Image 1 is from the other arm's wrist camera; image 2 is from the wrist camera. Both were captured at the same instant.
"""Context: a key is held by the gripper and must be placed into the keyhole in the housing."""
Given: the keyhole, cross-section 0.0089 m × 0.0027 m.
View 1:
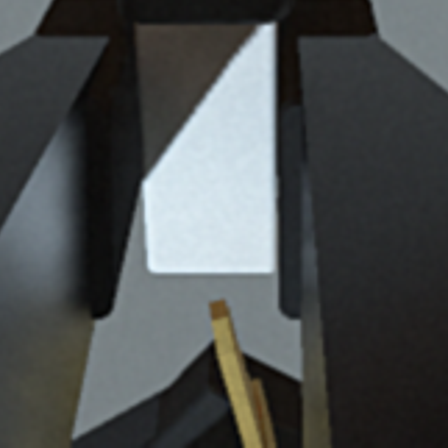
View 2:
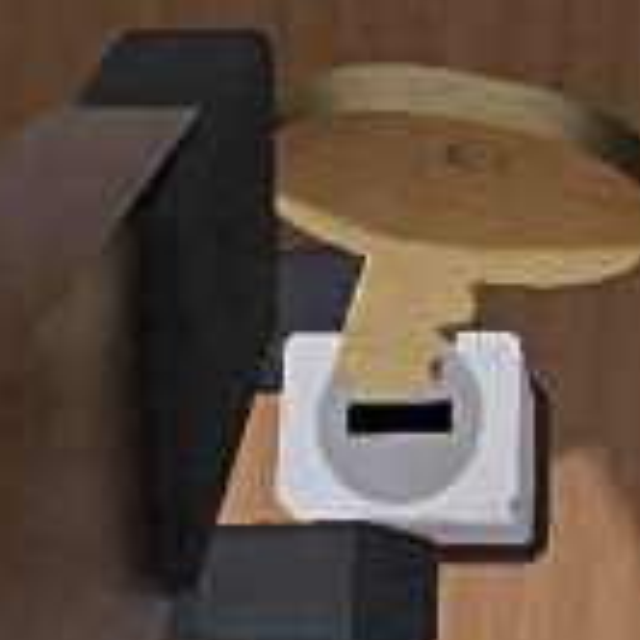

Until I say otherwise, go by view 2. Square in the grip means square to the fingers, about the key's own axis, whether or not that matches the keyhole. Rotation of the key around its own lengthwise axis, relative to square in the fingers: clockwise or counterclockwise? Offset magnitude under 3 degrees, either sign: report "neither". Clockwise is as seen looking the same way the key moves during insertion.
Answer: clockwise
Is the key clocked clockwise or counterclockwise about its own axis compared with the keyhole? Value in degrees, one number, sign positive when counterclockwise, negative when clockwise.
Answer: -9.0
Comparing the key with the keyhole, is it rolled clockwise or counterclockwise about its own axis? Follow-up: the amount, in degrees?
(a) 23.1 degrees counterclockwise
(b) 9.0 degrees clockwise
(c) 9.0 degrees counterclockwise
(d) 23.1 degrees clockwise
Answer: b
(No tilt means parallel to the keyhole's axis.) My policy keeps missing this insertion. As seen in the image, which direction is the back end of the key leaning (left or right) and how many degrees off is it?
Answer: Right, 11.9 degrees
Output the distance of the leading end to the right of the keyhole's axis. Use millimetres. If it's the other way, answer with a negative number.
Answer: +0.1
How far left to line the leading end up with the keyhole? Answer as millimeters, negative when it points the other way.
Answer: +0.1
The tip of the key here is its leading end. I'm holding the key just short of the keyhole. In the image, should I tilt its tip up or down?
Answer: Up
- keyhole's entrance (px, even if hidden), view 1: (216, 204)
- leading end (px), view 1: (218, 309)
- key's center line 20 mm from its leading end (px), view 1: (242, 396)
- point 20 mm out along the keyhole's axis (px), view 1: (219, 333)
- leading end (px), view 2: (381, 387)
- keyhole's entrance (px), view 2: (399, 417)
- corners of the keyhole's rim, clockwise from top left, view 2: (347, 401), (452, 400), (451, 433), (346, 434)
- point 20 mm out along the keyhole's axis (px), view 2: (375, 377)
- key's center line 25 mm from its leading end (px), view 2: (423, 279)
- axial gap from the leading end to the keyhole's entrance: 16.2 mm
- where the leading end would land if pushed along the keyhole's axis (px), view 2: (400, 418)
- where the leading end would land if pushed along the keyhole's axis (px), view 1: (215, 204)
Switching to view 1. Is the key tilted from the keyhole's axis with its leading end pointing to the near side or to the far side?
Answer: near side
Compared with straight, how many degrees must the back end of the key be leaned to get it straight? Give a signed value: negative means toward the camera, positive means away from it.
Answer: -11.5°
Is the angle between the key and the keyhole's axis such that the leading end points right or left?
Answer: left
